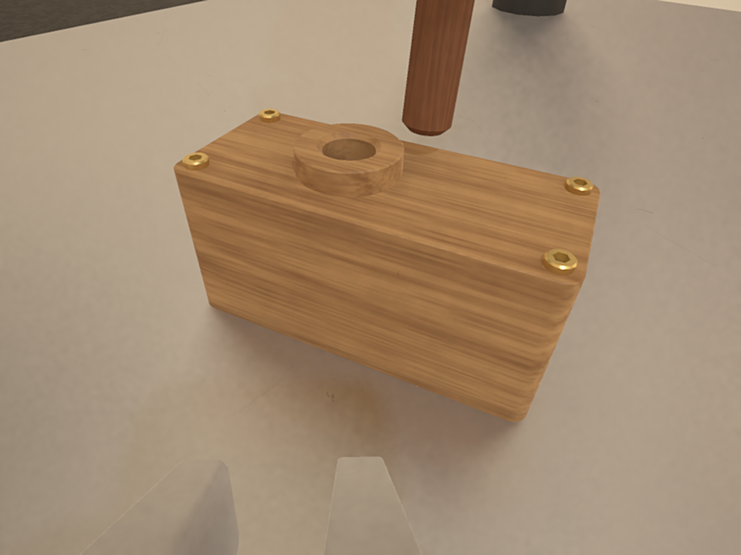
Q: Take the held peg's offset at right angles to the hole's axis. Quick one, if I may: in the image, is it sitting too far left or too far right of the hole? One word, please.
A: right
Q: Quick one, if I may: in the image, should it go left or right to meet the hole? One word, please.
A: left
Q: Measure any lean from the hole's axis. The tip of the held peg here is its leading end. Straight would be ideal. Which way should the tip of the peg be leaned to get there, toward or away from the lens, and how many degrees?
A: Away from the lens, 5°
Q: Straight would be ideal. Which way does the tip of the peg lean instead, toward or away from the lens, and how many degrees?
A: Toward the lens, 5°
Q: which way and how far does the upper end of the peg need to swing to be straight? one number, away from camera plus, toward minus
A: -5°
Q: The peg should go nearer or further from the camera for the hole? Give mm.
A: Nearer, 10.5 mm.
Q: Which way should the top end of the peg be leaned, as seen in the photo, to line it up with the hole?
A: Left
